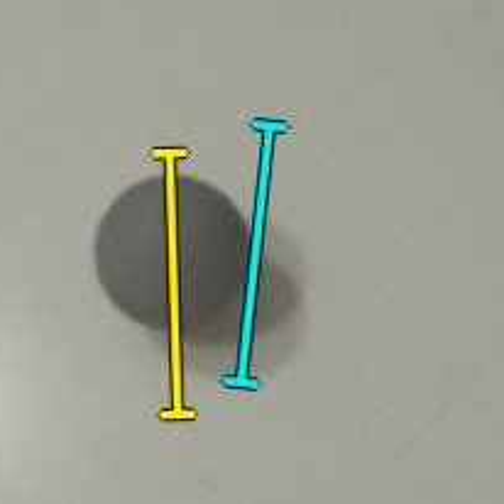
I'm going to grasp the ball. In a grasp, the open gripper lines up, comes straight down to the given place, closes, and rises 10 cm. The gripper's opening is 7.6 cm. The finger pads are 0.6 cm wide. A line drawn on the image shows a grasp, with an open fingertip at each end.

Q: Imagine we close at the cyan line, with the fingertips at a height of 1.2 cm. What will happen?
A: A finger catches its edge, and pushes it aside.
